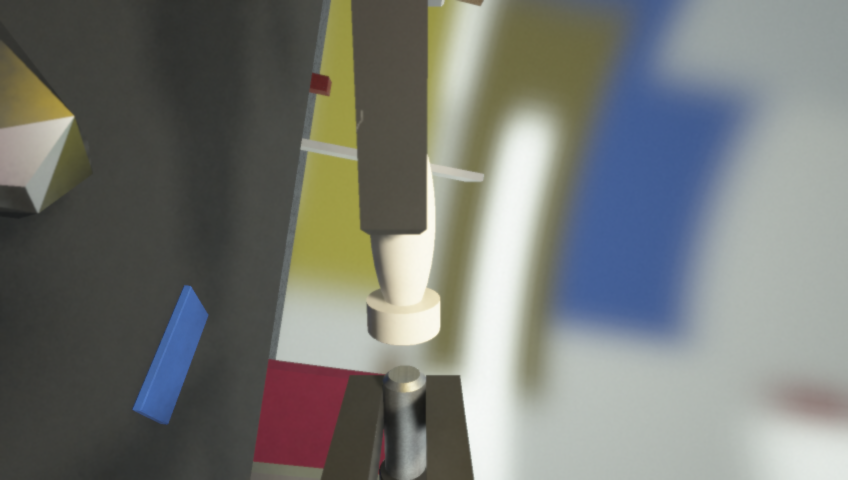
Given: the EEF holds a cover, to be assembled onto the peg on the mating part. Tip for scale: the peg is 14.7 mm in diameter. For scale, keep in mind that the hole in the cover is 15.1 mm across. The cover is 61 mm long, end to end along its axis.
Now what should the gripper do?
It's lined up and straight, so guide it straight on.
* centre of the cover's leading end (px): (403, 327)
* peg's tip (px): (404, 373)
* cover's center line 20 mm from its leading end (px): (402, 269)
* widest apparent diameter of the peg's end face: 32 px
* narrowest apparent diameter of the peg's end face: 18 px
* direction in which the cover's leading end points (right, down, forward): [0.00, 0.96, 0.26]
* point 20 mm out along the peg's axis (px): (403, 319)
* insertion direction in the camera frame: [0.00, 0.96, 0.26]
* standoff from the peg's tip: 17.0 mm
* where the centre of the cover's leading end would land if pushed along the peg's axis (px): (404, 373)
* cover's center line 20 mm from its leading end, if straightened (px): (402, 269)
